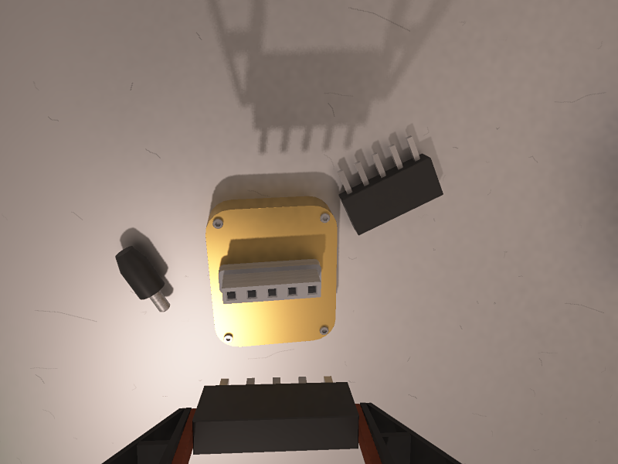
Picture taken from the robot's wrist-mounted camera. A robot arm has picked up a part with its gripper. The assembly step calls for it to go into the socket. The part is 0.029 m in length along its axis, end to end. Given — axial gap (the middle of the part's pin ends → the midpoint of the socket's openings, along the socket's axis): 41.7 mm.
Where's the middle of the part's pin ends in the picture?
(276, 380)
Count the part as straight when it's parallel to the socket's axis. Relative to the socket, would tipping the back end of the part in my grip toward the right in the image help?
Yes
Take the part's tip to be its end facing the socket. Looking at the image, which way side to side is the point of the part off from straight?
Right
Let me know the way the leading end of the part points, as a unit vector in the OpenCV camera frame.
[-0.07, -0.13, 0.99]
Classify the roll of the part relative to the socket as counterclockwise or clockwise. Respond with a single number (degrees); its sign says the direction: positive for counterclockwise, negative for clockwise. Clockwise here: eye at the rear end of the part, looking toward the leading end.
-2
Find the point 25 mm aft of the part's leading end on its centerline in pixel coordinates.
(276, 426)
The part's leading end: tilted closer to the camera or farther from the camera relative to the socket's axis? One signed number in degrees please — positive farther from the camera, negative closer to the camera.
15
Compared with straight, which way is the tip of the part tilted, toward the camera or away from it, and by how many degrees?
Away from the camera, 15°
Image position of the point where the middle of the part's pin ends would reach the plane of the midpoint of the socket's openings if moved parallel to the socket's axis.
(269, 310)
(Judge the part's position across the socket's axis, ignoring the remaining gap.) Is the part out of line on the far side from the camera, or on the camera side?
On the far side from the camera, 8 mm.
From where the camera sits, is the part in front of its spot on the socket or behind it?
behind
